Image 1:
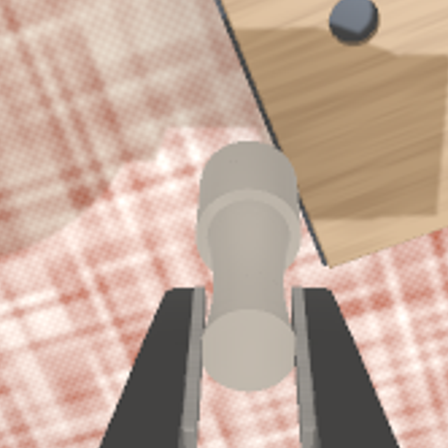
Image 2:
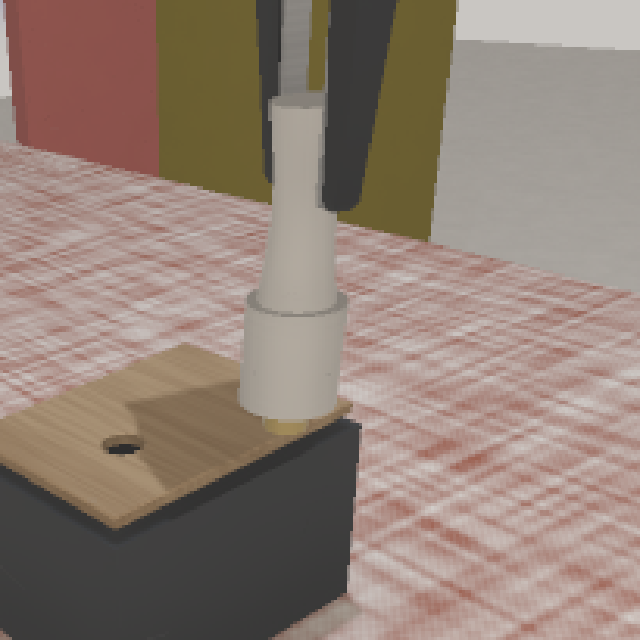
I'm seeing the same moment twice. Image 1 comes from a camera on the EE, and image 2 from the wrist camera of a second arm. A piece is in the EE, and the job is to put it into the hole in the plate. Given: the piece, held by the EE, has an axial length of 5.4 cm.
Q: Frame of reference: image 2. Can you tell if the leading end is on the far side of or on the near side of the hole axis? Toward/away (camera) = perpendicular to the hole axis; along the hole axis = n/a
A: Near side
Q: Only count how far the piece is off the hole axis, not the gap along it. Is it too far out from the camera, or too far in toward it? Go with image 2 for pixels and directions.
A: Too far in toward the camera, 7 mm.
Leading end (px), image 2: [284, 425]
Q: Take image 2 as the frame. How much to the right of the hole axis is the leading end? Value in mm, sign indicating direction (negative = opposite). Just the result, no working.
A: +29
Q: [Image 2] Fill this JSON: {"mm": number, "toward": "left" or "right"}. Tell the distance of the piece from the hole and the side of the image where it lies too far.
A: {"mm": 29, "toward": "right"}
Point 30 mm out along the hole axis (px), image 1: [372, 77]
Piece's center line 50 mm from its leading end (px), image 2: [311, 130]
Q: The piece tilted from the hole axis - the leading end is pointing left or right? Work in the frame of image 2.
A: Left
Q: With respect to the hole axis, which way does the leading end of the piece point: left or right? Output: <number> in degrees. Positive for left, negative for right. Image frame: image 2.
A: +2.1
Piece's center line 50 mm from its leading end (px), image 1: [248, 332]
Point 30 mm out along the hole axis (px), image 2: [116, 294]
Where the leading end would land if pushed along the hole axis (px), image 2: [283, 458]
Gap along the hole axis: 7 mm
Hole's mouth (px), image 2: [123, 443]
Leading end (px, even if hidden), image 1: [248, 173]
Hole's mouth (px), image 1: [354, 21]
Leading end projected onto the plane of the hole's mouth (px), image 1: [248, 159]
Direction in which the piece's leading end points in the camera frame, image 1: [0.01, -0.53, 0.85]
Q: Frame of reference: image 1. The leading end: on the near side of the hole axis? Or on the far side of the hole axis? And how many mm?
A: Far side, 21 mm
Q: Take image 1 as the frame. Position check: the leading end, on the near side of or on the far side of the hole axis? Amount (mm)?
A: Far side, 21 mm
